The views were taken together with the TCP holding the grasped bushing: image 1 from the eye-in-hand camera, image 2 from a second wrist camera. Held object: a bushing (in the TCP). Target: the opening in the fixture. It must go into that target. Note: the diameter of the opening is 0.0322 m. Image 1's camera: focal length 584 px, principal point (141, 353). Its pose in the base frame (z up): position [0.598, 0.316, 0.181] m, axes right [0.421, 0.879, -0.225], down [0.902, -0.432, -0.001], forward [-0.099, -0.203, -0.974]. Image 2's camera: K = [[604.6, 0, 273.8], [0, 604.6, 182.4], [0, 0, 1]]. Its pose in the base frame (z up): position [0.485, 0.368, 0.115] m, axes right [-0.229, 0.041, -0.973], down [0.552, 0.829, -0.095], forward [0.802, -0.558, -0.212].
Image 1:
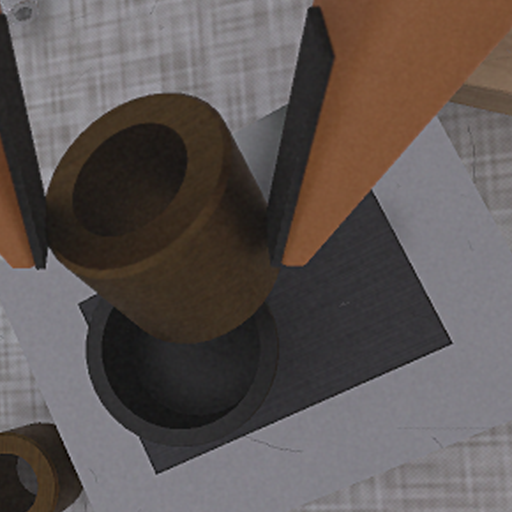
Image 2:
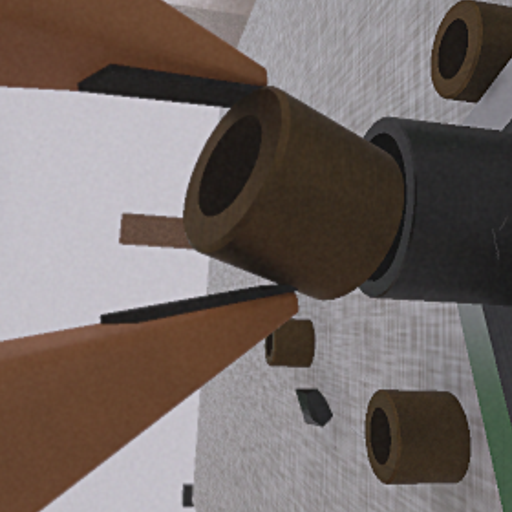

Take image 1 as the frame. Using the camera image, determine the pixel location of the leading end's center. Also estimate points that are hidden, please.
(197, 263)

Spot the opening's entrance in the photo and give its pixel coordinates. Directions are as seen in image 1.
(178, 349)

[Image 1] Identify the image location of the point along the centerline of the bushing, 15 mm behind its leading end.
(160, 219)

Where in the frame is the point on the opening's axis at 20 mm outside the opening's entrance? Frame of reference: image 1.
(158, 348)

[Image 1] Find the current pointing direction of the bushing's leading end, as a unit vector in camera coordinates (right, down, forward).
[0.46, 0.34, 0.82]

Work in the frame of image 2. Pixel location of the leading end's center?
(342, 221)

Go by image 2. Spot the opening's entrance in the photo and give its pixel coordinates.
(374, 206)

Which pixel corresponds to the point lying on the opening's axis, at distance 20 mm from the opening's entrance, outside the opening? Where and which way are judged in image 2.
(285, 198)

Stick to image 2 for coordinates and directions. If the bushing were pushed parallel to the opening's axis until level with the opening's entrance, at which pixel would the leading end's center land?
(403, 226)

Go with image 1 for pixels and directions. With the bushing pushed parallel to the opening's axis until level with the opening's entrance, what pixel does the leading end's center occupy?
(205, 272)

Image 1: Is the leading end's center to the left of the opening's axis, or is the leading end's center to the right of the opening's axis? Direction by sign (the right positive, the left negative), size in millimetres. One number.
5.5

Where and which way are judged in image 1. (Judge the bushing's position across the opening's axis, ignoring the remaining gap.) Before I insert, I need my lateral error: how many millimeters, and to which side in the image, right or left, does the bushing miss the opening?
5.5 mm, right

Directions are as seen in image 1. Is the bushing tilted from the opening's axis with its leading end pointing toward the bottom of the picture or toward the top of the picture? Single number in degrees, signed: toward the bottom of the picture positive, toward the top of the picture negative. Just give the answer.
19.6

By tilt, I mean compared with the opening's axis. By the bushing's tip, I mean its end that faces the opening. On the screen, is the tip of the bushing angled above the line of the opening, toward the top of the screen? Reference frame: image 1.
No

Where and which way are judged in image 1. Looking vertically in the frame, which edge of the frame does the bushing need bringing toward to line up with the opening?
The bottom edge

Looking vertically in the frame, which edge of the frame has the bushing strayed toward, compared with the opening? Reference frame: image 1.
The top edge

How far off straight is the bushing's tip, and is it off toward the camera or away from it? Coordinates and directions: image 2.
18.4°, away from the camera

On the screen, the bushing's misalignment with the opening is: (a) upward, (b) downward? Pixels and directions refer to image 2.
(b) downward

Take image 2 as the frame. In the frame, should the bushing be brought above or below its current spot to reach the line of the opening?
Above
